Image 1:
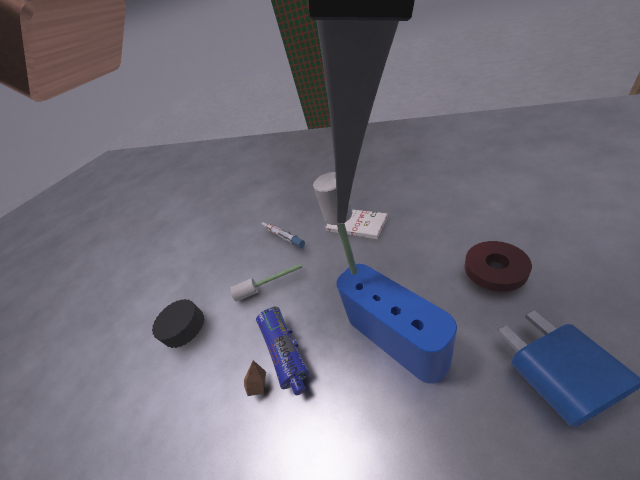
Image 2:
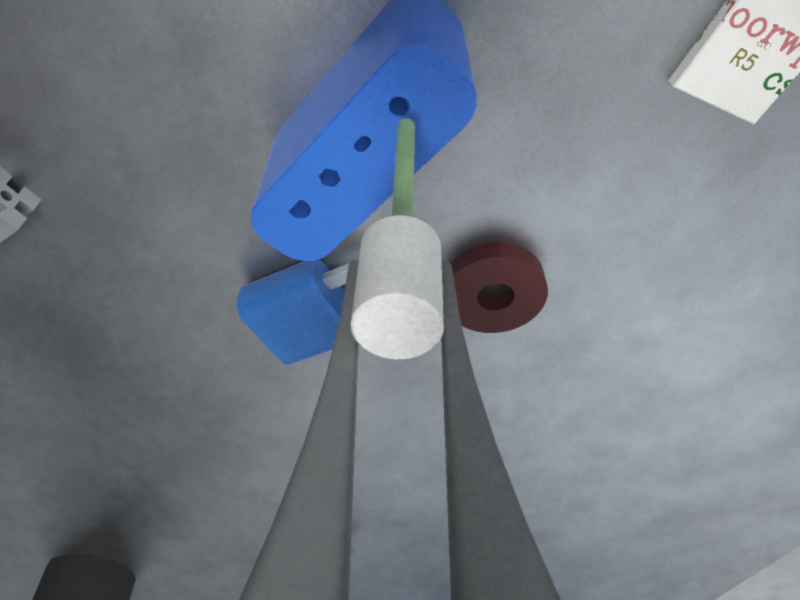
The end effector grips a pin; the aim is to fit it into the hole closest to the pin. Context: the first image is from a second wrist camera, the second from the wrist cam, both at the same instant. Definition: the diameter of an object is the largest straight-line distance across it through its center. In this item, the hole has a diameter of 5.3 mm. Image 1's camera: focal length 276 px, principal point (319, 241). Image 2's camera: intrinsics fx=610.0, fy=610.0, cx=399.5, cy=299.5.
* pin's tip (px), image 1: (354, 271)
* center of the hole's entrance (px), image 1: (359, 286)
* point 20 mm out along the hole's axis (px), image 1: (354, 267)
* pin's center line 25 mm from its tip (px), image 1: (346, 246)
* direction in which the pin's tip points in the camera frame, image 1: [0.26, 0.68, 0.69]
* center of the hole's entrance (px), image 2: (398, 107)
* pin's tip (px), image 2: (406, 126)
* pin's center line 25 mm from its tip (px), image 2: (403, 179)
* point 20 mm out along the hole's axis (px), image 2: (398, 143)
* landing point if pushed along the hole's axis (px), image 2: (406, 102)
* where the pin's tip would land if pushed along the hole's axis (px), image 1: (357, 284)
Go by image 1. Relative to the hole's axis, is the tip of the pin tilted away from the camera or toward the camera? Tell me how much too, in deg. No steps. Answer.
1° away
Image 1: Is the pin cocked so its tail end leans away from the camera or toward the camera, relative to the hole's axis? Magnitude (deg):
1° toward
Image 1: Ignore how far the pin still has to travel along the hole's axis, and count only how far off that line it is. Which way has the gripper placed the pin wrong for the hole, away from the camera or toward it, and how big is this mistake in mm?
Away from the camera, 2 mm.
